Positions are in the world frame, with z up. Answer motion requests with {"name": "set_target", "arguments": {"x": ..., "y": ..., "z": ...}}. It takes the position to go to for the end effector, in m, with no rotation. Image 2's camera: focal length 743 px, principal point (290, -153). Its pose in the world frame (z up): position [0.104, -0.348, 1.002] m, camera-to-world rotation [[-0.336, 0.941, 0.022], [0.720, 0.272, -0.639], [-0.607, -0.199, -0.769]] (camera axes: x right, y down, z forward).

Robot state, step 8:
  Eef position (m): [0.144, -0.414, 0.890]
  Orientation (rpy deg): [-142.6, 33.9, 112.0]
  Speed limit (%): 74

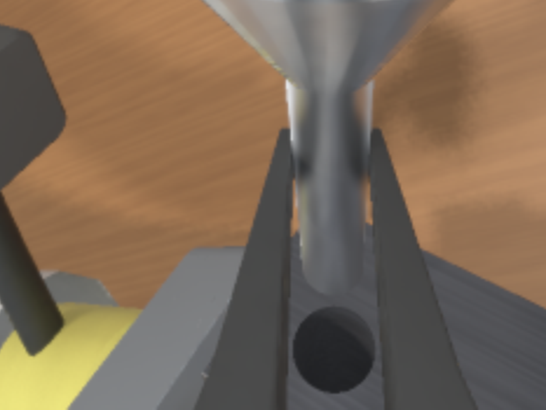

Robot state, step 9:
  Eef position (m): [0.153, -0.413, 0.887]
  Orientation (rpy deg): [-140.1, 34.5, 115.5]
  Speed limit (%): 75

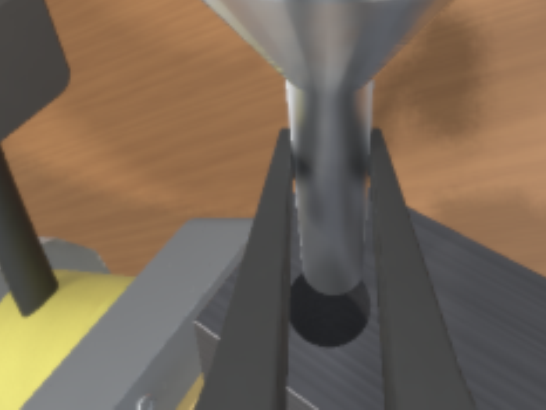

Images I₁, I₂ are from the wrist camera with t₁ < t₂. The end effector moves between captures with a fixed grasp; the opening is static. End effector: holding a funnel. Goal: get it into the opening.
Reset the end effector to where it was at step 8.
{"name": "set_target", "arguments": {"x": 0.144, "y": -0.414, "z": 0.890}}
